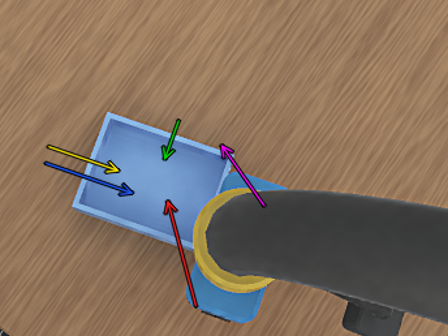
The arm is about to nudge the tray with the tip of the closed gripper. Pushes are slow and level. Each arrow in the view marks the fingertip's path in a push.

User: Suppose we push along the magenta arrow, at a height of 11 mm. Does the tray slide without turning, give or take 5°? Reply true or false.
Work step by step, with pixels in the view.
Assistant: The push goes from (264, 205) to (222, 146).
In the view, it goes mostly up.
The center of mass is at (154, 184).
The push's line passes right of the center of mass.
Pushing up, right of the center of mass, turns it counterclockwise.
Answer: false
